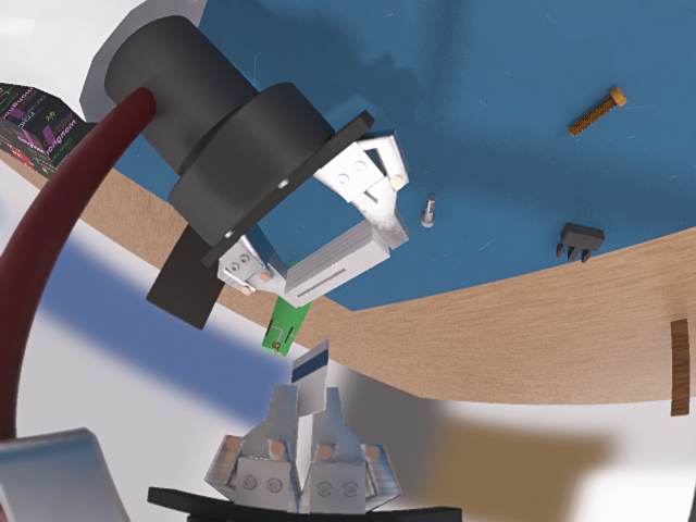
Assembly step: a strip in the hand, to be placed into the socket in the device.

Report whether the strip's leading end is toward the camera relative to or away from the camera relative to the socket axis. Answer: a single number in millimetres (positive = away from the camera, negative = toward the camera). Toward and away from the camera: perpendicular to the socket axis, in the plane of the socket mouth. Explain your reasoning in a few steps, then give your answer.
Leading end at (309, 351), socket at (320, 284)
Gap along the axis ≈ 31.0 mm
Pushed straight in, it lands at (314, 290)
Its miss has a component of 6.7 px away from the camera
Scale that way ≈ 1.49 px/mm
Offset = 6.7 / 1.49 = 4.5 mm
Answer: 4.5
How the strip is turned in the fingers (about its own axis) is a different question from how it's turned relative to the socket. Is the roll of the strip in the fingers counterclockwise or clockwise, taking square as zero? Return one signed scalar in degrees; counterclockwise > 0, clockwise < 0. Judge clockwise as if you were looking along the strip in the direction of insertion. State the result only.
-32
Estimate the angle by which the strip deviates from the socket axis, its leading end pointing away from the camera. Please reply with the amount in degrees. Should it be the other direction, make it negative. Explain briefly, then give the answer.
Leading end at (309, 351)
20 mm back along its center line: (306, 401)
If it were straight, that would be at (306, 399)
The difference has a component of 2.4 px away from the camera
At about 0.99 px/mm, that's 2.4 / 0.99 = 2.4 mm
Its tail end leans asin(2.4 / 20) = 7° that way, so its leading end points toward the camera
Answer: -7
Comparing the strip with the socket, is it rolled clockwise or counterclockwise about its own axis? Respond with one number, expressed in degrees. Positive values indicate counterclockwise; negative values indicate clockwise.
17
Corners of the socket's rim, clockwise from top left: (296, 296), (343, 268), (346, 270), (298, 298)
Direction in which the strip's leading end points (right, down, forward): [0.01, -0.78, 0.63]
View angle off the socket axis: 49 degrees
